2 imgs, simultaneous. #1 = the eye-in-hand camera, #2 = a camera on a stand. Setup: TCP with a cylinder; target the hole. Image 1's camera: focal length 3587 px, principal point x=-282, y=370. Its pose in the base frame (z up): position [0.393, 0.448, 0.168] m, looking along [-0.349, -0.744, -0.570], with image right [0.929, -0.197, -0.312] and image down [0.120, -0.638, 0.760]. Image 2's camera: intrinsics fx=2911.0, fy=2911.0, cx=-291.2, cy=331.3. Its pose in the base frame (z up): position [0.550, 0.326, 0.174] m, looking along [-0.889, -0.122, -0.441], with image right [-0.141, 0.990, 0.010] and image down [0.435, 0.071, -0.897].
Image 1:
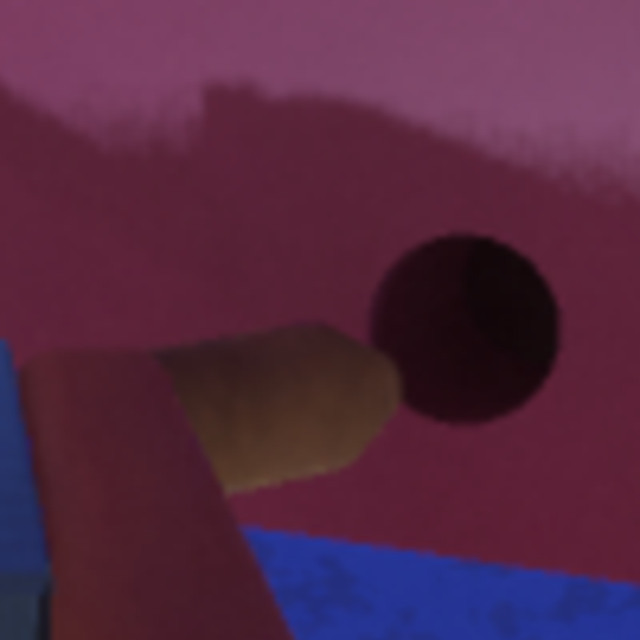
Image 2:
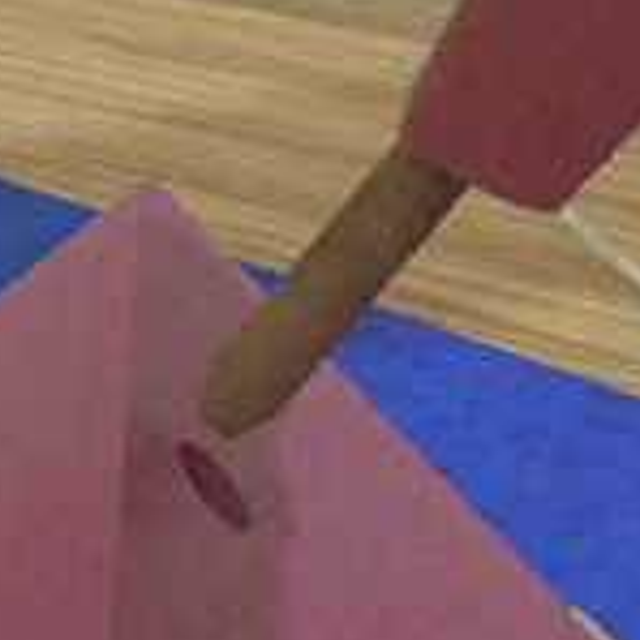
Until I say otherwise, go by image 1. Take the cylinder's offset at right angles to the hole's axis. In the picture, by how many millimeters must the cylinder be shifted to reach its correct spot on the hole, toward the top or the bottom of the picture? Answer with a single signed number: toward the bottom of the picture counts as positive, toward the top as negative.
-2.2 mm
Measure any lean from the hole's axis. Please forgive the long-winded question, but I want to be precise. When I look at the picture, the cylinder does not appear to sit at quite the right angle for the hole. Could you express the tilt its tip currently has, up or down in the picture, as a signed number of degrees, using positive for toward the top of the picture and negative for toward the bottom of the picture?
+2°
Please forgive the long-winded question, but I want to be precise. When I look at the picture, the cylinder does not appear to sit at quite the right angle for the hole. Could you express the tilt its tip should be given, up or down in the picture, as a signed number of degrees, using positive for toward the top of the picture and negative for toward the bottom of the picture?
-2°
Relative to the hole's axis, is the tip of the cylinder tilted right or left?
right
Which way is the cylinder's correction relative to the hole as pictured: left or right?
Right
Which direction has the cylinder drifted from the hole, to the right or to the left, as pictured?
It has drifted to the left.
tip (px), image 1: x=368, y=386
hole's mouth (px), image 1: x=462, y=329
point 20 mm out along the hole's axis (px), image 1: x=371, y=380
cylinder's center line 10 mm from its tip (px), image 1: x=211, y=417
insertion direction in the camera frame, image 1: [0.35, -0.10, 0.93]
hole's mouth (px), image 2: x=215, y=486
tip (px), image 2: x=213, y=425
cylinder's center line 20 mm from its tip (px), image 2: x=399, y=204
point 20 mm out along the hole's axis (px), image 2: x=447, y=316
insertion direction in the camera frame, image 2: [-0.70, 0.59, 0.41]
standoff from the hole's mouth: 2.0 mm
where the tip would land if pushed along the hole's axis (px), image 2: x=192, y=441
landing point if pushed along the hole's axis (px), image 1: x=377, y=381
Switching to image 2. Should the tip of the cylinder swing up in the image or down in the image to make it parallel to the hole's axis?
up
